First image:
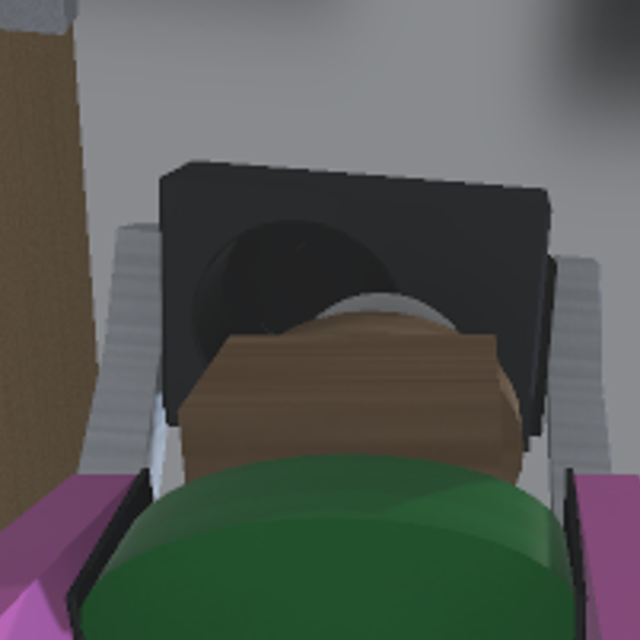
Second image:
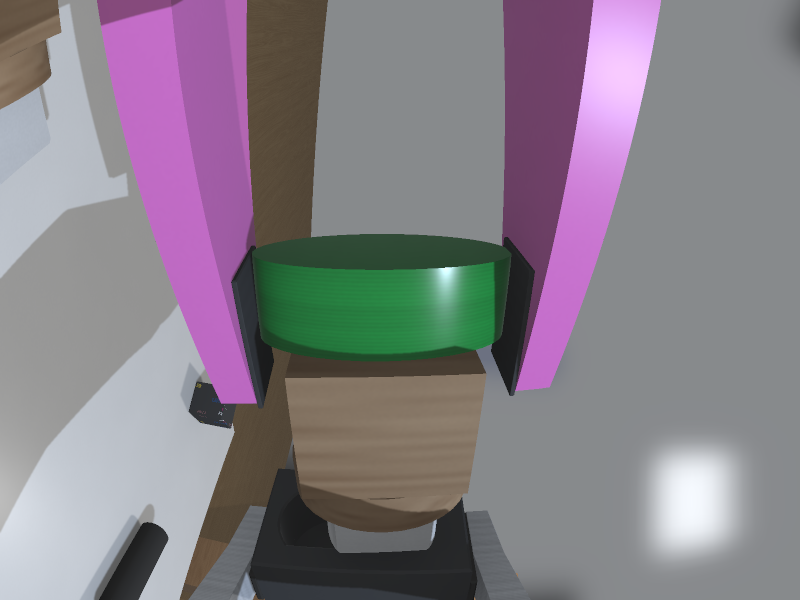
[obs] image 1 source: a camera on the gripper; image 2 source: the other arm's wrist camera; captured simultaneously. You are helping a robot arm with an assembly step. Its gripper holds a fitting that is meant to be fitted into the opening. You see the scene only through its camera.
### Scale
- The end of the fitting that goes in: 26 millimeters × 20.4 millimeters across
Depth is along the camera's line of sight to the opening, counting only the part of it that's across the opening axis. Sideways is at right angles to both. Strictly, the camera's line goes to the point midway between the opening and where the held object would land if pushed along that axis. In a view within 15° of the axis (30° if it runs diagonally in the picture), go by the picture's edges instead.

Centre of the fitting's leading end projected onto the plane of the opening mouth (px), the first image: (386, 373)
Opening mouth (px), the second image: (335, 519)

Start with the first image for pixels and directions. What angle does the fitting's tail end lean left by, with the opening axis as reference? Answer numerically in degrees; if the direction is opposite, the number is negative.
-1
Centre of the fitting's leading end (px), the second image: (381, 529)
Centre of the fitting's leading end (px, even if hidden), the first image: (383, 381)
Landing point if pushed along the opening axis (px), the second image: (382, 538)
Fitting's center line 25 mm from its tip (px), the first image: (370, 443)
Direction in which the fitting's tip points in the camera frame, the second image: [-0.02, 0.92, 0.40]

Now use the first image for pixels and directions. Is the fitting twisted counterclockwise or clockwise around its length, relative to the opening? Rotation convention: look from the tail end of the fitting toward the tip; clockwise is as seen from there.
Counterclockwise

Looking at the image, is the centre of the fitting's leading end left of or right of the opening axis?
Right

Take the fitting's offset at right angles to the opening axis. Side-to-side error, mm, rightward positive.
13.7 mm
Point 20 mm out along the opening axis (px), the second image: (327, 466)
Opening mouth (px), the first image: (299, 328)
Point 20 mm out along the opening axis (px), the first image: (275, 368)

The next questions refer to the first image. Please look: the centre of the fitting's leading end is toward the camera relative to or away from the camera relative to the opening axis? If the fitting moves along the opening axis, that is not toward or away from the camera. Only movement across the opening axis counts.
Away

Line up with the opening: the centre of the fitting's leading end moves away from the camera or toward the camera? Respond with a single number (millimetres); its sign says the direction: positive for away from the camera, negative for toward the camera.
-1.0
